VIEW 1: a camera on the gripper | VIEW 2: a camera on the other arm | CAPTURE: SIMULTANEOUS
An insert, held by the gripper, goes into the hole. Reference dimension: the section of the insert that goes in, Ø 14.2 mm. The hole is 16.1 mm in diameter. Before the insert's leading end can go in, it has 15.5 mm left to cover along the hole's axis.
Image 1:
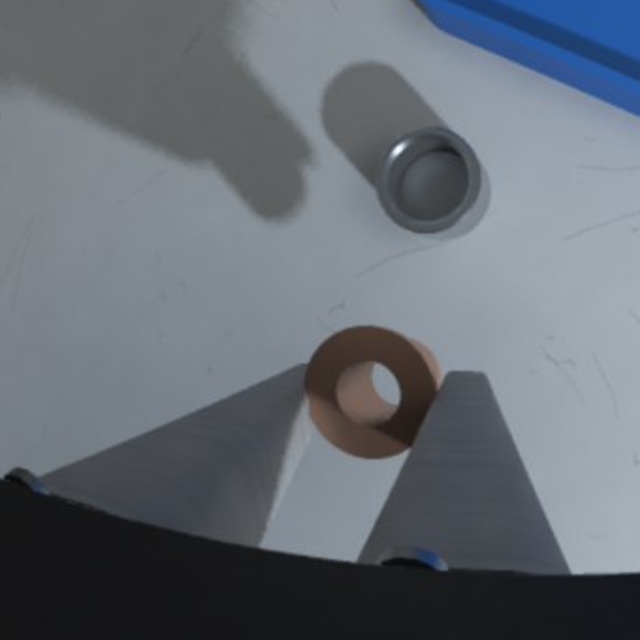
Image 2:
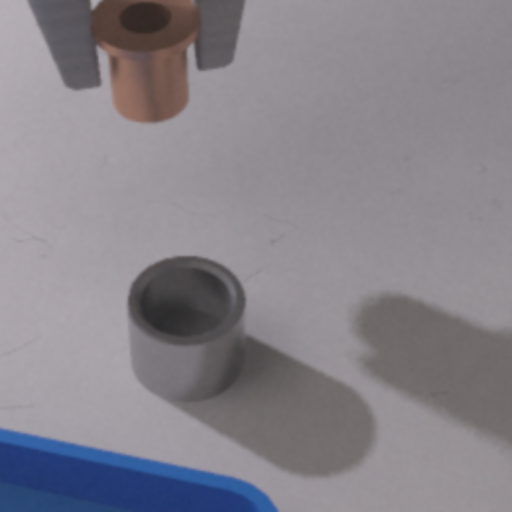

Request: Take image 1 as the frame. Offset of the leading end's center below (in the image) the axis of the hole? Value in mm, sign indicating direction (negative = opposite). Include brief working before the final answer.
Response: Leading end at [399, 378], hole at [426, 179]
Gap along the axis ≈ 15.5 mm
Pushed straight in, it lands at [419, 368]
Its miss has a component of 191.1 px toward the bottom of the picture
Scale that way ≈ 5.29 px/mm
Offset = 191.1 / 5.29 = 36.1 mm
So: 36.1
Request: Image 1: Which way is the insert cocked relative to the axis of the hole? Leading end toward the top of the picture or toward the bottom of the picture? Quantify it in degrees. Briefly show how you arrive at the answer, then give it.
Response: Leading end at [399, 378]
10 mm back along its center line: [383, 385]
If it were straight, that would be at [382, 385]
The difference has a component of 0.4 px toward the bottom of the picture
At about 6.46 px/mm, that's 0.4 / 6.46 = 0.1 mm
Its back end leans asin(0.1 / 10) = 1° that way, so its leading end points toward the top of the picture
So: 1 deg up
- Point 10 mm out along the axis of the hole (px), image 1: [415, 169]
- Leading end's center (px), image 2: [150, 97]
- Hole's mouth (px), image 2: [185, 297]
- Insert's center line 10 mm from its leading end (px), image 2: [147, 54]
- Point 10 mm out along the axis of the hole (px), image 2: [184, 259]
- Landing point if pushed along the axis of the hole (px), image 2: [153, 159]
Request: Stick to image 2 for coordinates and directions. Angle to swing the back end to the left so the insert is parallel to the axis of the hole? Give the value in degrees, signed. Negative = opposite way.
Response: -1
